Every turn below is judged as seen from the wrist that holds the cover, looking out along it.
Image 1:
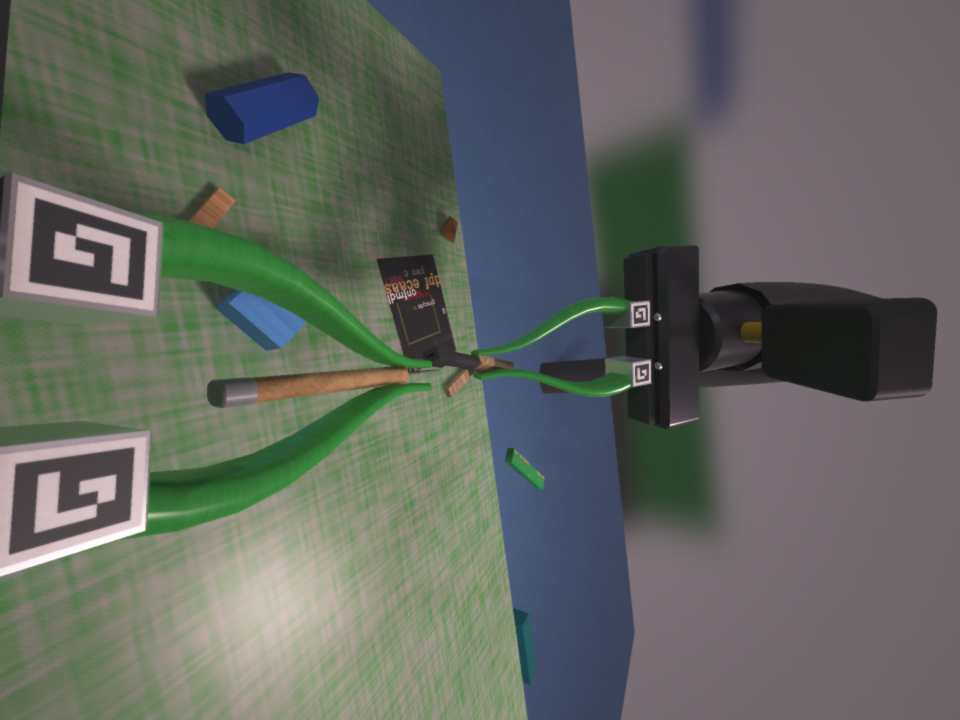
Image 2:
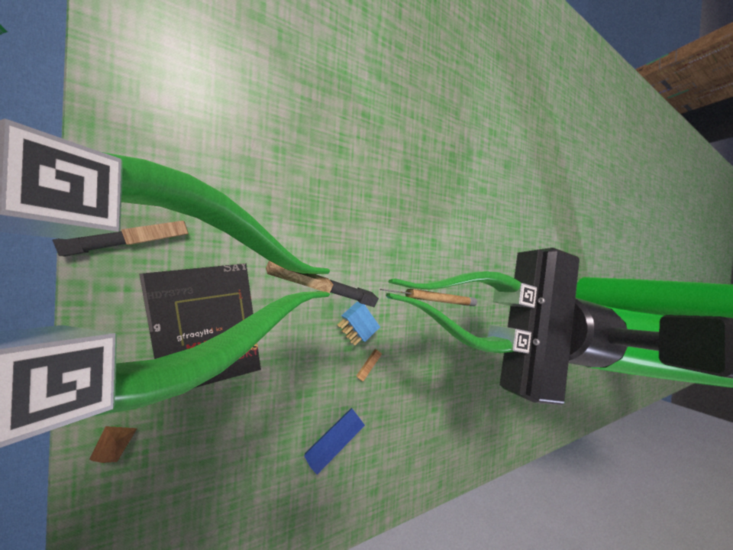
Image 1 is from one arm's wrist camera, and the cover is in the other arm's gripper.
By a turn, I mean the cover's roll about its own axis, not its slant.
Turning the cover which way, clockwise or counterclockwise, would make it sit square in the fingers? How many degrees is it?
23° counterclockwise
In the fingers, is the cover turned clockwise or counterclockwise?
clockwise
